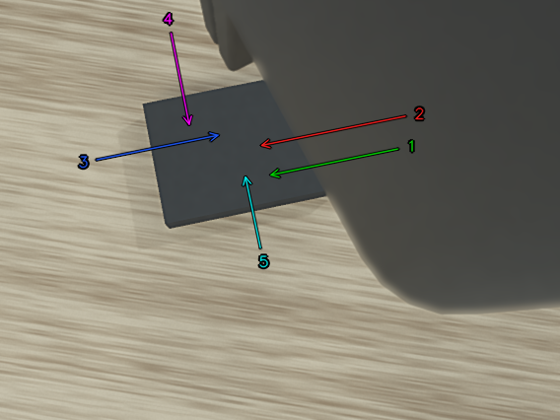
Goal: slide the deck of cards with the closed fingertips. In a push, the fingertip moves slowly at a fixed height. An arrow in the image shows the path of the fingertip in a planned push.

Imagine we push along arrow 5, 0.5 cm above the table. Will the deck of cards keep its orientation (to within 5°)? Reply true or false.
true
